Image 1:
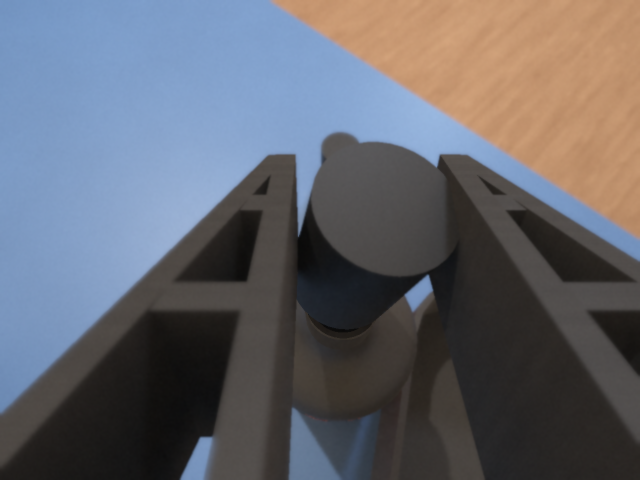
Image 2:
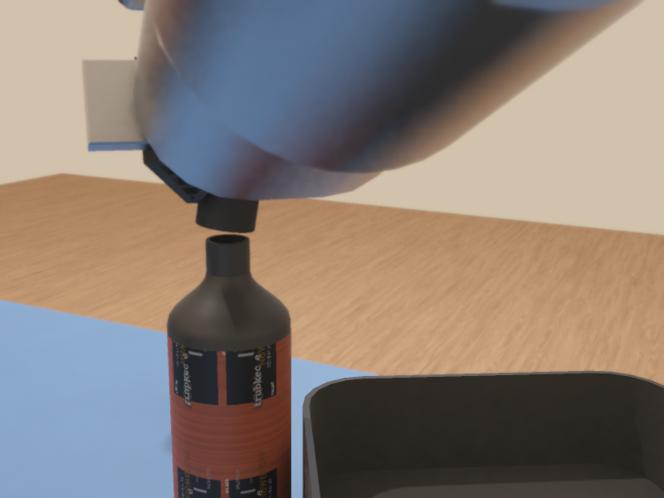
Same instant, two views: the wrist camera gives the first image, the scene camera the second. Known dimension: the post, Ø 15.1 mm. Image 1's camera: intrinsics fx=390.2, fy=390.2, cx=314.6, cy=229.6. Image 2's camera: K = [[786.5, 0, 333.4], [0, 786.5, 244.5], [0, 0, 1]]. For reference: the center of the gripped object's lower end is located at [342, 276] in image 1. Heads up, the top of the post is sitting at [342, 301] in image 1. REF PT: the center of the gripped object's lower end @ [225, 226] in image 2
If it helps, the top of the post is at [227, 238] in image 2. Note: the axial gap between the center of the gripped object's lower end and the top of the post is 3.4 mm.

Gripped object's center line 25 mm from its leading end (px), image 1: [381, 213]
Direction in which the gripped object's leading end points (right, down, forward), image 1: [-0.15, 0.45, 0.88]
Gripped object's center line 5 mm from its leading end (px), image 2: [227, 212]
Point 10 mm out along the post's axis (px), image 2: [226, 210]
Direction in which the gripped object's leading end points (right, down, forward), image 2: [-0.16, 0.97, 0.17]
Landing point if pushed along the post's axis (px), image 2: [225, 236]
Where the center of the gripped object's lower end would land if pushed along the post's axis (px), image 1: [341, 282]

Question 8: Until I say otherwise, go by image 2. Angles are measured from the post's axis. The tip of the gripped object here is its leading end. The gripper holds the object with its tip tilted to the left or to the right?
The tip is tilted to the left.

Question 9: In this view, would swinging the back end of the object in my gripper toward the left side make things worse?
No

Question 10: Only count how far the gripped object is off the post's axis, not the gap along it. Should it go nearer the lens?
Yes

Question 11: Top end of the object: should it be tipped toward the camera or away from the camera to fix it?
toward

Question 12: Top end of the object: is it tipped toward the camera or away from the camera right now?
away
